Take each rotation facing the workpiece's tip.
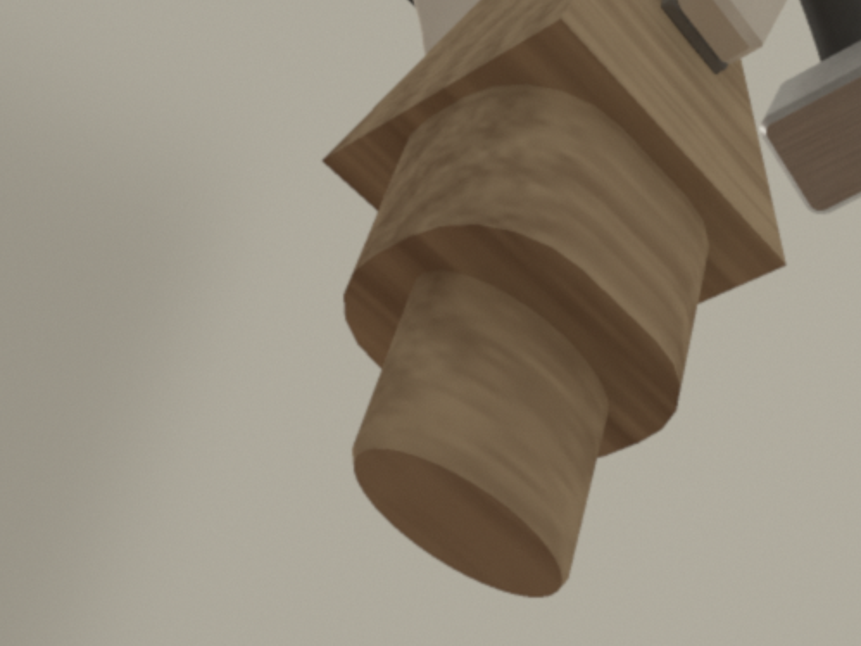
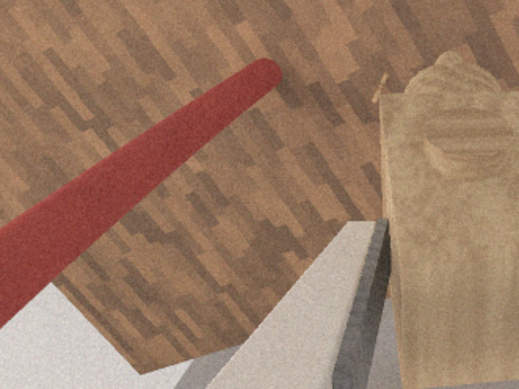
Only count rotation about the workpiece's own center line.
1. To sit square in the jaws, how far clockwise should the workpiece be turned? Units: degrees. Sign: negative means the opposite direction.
2
